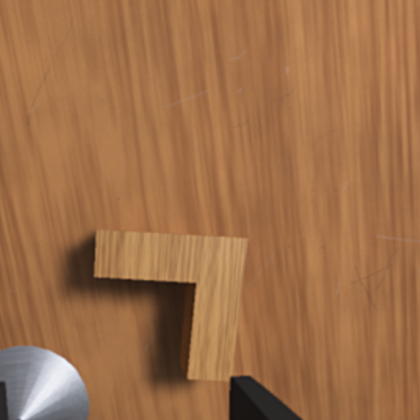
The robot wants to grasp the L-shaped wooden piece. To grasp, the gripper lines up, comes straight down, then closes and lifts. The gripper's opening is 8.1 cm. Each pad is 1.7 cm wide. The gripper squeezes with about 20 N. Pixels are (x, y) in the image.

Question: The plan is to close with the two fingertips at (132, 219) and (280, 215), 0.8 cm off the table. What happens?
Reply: A finger hits the L-shaped wooden piece on the way in.
